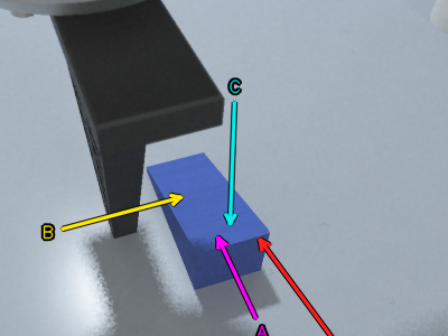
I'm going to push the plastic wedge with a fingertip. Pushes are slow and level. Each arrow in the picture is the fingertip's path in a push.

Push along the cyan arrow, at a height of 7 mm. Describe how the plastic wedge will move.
It slides along with almost no turn.
